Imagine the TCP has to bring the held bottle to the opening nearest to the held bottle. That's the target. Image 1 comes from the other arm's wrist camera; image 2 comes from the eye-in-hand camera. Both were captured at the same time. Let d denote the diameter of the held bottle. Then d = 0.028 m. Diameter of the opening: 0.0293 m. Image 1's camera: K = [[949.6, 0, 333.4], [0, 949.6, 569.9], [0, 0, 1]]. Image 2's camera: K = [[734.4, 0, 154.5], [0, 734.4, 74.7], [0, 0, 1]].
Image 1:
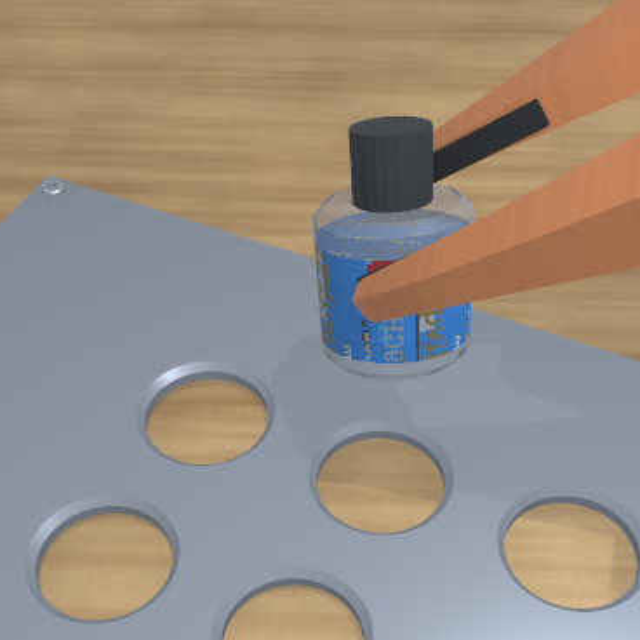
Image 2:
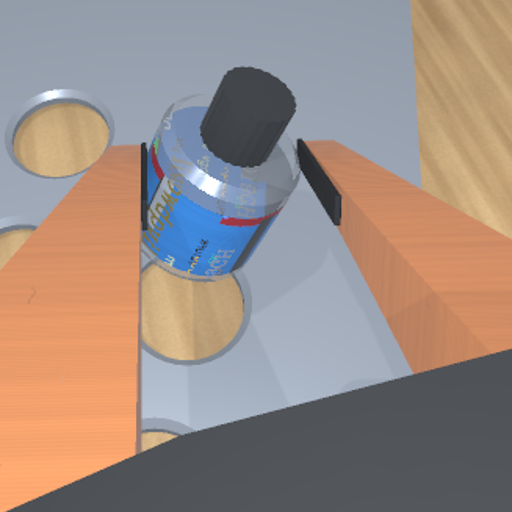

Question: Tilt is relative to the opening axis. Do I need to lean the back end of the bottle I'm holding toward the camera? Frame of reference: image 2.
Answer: Yes.
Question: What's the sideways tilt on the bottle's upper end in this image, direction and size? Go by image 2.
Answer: Right, 18°
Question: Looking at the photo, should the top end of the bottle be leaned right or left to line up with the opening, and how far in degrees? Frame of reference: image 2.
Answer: Left, 18°
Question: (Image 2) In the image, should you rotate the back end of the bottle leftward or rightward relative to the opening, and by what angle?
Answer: Leftward, 18°
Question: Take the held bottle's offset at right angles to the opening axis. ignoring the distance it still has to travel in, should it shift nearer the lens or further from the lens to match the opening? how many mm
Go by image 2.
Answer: further from the lens, 1.3 mm
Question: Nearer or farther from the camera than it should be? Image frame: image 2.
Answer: nearer
